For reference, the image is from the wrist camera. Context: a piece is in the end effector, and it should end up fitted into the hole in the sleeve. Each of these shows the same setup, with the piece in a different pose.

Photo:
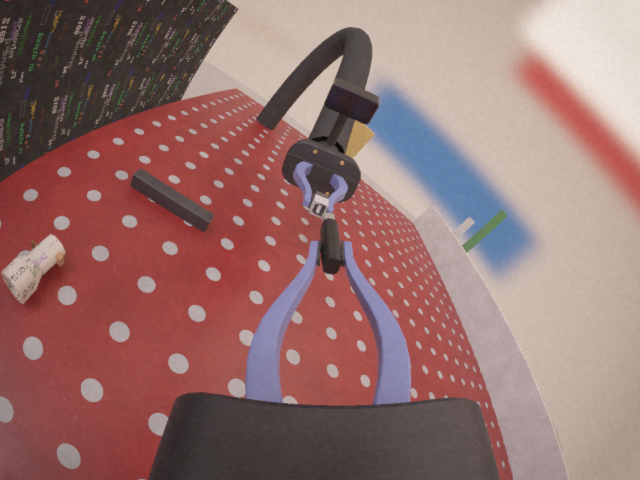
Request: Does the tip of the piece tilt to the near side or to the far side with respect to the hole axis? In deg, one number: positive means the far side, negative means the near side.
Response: -9
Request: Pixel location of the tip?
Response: [328, 217]

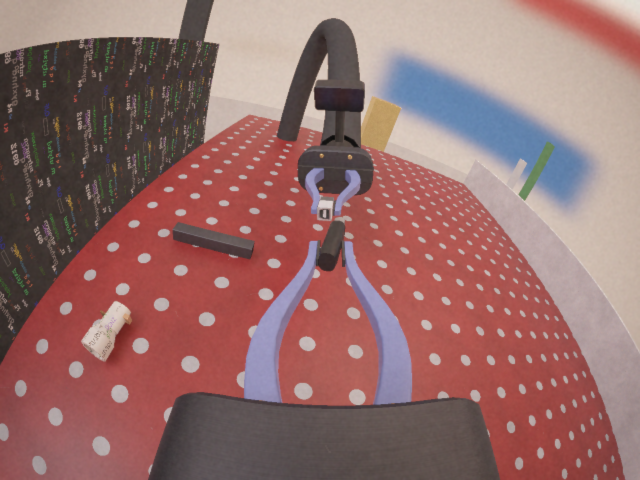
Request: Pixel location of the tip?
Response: [340, 221]

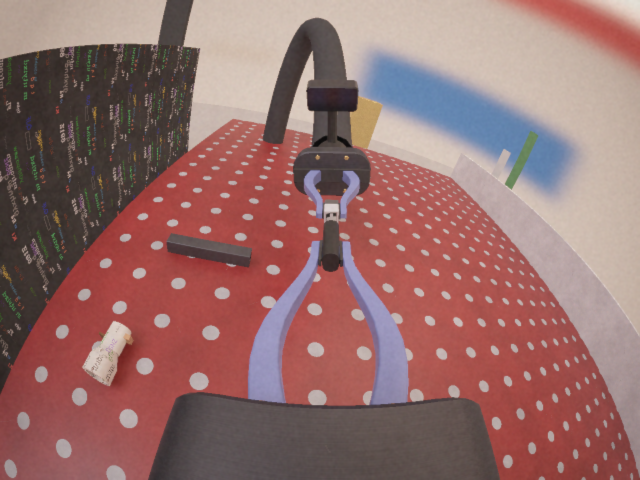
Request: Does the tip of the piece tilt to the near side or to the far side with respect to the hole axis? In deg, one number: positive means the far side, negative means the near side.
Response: 0
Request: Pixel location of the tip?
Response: [331, 221]

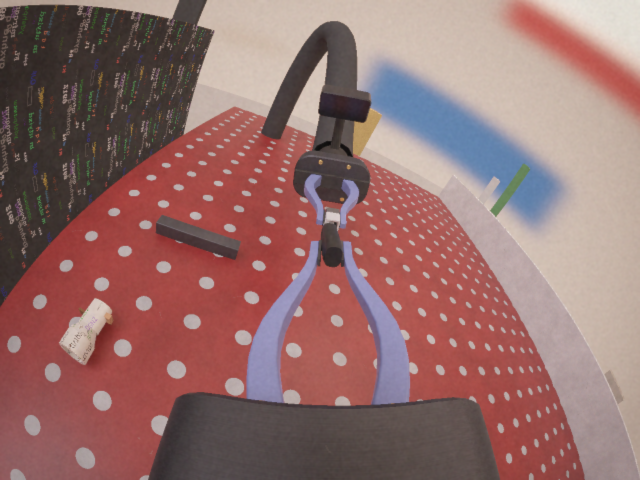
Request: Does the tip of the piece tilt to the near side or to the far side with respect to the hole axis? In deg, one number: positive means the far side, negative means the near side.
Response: 9
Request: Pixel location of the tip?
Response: [327, 227]

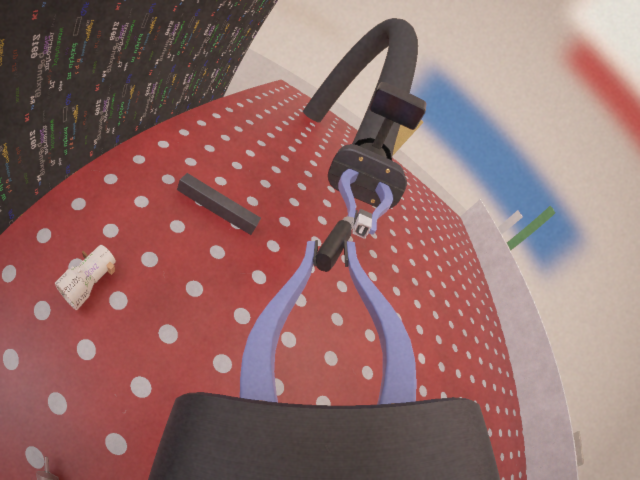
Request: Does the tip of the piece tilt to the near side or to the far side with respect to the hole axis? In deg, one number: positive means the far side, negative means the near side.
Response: -2
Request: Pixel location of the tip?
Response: [349, 221]

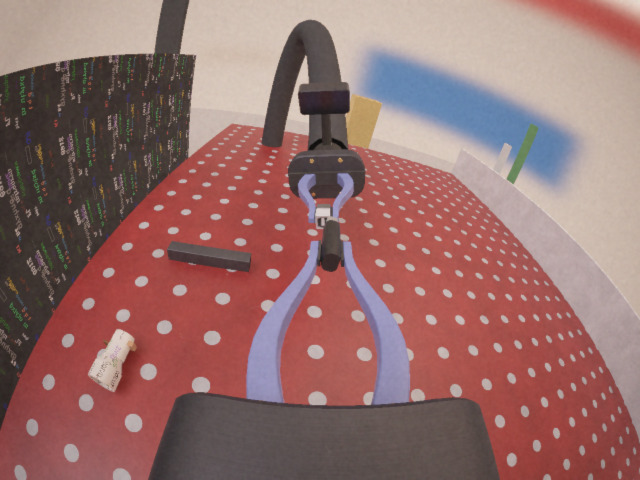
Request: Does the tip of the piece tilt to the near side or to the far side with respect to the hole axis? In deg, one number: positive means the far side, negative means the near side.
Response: 0
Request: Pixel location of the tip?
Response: [331, 221]

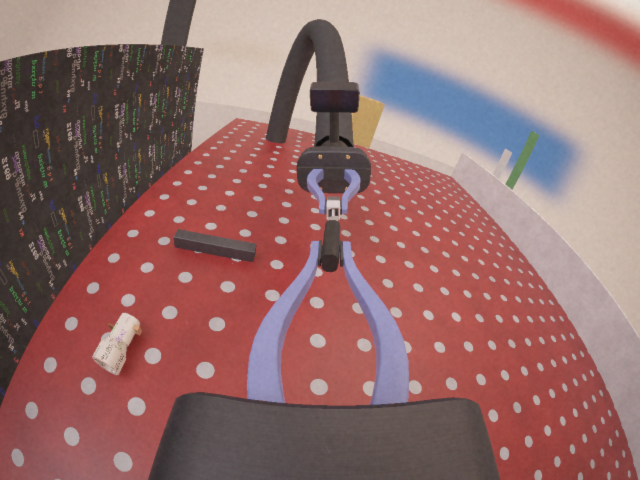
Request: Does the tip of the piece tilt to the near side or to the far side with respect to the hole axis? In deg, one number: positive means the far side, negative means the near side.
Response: -1
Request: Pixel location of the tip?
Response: [333, 220]

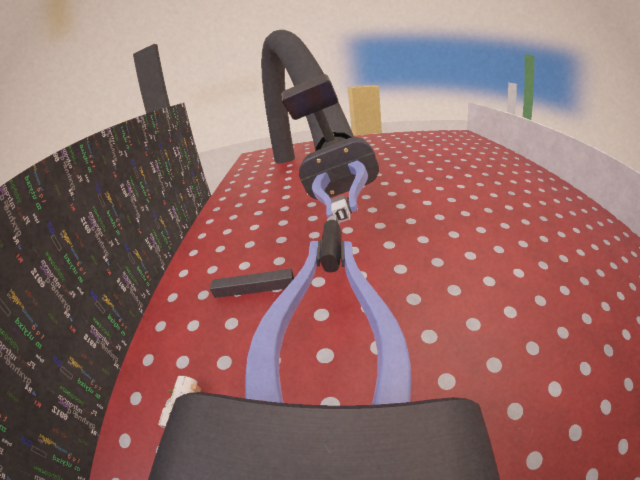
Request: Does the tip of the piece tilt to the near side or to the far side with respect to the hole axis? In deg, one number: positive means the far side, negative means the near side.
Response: -2
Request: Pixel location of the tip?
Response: [333, 220]
